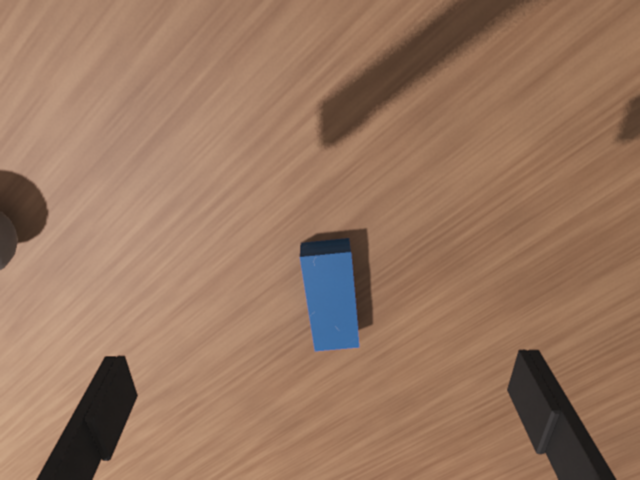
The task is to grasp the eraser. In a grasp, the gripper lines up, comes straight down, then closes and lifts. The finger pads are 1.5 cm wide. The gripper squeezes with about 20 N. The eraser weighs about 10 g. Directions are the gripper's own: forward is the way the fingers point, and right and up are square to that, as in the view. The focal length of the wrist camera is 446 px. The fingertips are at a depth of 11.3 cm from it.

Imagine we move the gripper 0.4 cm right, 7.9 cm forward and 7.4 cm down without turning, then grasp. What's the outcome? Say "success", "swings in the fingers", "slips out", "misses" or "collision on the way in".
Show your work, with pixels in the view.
Open fingertips: [232, 357] and [428, 354]
Their height above the table: 0.4 cm
Way in: clear.
Between the pads: nothing. They close 0.3 cm to the side of it.
Answer: misses
